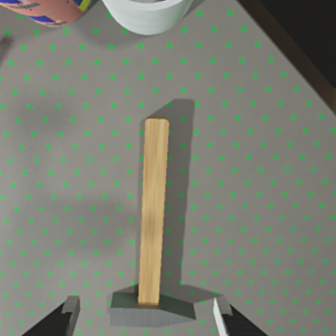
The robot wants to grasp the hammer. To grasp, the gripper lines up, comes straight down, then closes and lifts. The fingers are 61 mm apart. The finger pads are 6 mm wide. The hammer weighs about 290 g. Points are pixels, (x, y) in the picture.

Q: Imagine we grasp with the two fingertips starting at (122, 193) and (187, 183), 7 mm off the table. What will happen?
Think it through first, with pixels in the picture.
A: Way in: clear.
The fingers overlap it by 10 mm from their tips.
Width at the pads: 21 mm
Once gripped, the pads press on it about 10° from head-on.
Weight: about 290 g
Center of mass: (145, 298), 119 mm horizontally from the middle of where it's gripped
That's more twist than the pads can resist.
Answer: It swings in the fingers, since they grip too far from its center of mass.
